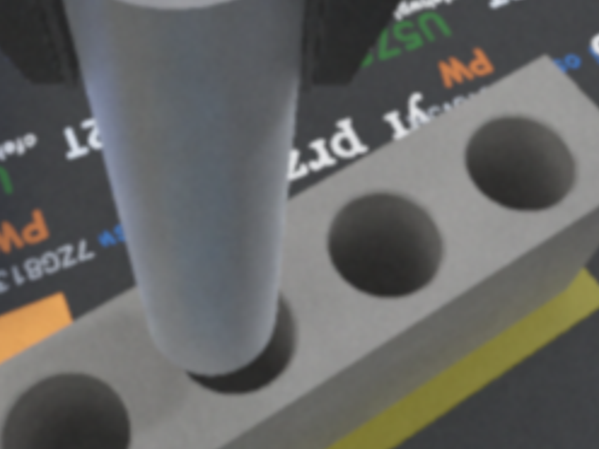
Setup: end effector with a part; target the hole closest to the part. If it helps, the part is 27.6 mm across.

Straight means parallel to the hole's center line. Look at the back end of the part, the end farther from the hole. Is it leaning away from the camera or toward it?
Toward it
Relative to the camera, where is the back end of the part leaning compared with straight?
Toward the camera
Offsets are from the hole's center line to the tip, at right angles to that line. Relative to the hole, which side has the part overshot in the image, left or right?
Left
